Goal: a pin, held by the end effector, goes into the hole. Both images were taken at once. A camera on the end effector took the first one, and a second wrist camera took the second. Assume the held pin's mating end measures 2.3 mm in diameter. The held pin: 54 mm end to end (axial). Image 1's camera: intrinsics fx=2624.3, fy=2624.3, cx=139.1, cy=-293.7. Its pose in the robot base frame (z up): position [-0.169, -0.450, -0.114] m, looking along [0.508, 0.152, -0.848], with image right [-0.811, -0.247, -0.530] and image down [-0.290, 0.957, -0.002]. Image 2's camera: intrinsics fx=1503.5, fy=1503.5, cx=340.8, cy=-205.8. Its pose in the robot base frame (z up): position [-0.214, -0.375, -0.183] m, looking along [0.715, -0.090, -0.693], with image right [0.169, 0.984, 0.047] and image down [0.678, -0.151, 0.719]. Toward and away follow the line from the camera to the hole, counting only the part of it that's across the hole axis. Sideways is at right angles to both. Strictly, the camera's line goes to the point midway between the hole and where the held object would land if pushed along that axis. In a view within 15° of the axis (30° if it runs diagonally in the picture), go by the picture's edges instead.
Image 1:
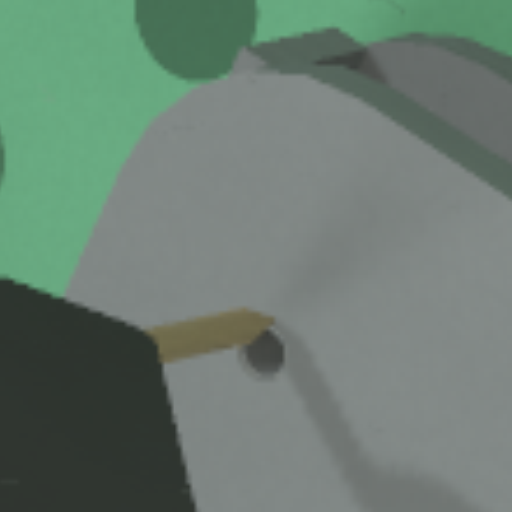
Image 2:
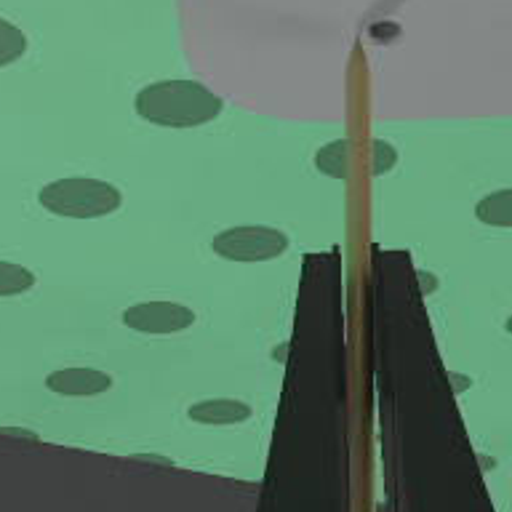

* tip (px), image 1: (272, 319)
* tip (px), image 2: (357, 37)
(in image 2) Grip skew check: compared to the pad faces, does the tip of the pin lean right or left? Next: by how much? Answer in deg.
right, 2°
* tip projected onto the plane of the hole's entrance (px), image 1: (273, 319)
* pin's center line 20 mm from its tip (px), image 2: (358, 252)
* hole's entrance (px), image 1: (262, 353)
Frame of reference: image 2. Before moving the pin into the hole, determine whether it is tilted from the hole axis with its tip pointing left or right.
right
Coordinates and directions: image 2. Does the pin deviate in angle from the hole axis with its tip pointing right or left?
right
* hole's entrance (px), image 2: (384, 33)
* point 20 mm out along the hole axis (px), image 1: (92, 425)
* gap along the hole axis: 0.2 mm
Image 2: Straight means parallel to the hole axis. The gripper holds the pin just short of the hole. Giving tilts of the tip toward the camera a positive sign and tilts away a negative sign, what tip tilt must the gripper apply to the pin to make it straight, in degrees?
-4°
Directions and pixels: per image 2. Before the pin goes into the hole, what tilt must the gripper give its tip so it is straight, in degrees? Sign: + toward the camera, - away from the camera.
-4°
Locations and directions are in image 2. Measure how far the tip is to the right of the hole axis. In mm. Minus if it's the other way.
-2.5
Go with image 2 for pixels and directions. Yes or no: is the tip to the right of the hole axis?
no
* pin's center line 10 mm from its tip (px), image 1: (187, 339)
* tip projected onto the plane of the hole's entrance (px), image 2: (357, 36)
